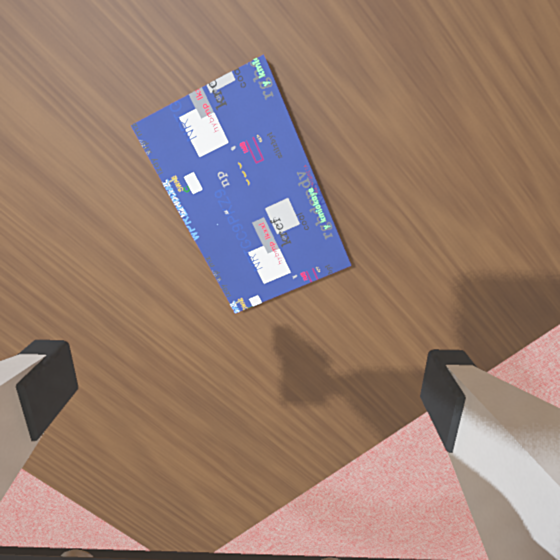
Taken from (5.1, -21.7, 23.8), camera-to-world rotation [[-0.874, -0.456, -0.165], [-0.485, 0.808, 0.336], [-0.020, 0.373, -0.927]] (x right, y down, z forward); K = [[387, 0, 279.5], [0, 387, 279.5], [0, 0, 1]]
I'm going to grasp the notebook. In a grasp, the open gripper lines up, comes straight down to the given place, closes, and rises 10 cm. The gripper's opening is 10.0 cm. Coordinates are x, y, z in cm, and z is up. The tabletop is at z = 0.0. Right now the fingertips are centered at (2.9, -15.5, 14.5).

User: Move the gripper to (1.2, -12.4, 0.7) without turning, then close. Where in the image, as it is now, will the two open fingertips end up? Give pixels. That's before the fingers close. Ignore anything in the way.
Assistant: (193, 287) and (346, 291)

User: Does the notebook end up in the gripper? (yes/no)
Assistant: no

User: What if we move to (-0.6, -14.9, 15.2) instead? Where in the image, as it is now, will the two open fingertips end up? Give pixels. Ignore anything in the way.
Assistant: (170, 443) and (516, 453)

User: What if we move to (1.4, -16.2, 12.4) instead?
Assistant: (152, 332) and (451, 339)

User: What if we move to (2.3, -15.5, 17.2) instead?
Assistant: (35, 447) and (483, 459)

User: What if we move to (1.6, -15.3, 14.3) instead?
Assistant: (116, 383) and (451, 392)

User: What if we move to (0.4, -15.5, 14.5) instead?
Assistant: (153, 399) and (490, 408)

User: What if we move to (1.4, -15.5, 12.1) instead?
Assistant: (149, 344) and (435, 351)

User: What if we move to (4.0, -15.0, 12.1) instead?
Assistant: (73, 321) and (365, 328)
